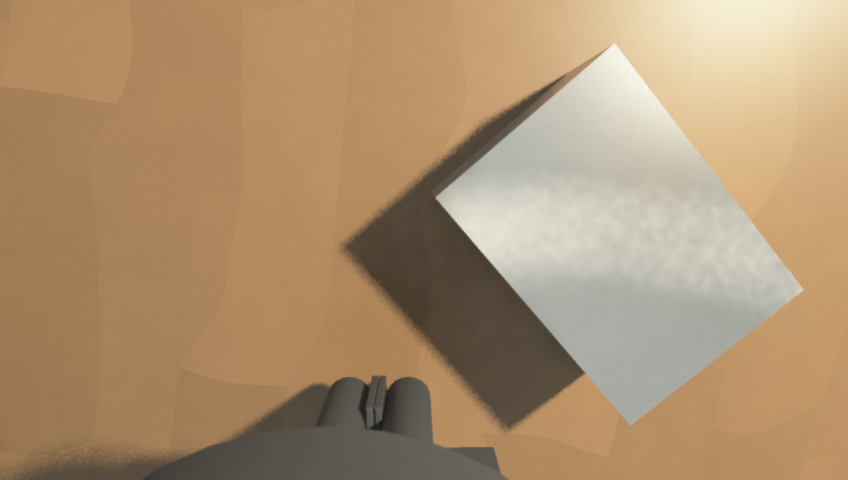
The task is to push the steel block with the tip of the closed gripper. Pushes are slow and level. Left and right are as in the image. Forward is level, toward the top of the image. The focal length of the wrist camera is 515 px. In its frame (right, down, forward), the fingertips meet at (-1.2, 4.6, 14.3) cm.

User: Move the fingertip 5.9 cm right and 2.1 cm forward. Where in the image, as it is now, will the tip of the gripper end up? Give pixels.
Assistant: (592, 330)

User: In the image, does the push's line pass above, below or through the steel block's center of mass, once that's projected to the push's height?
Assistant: Below it

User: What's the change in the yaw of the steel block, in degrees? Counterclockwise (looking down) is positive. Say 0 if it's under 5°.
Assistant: 27
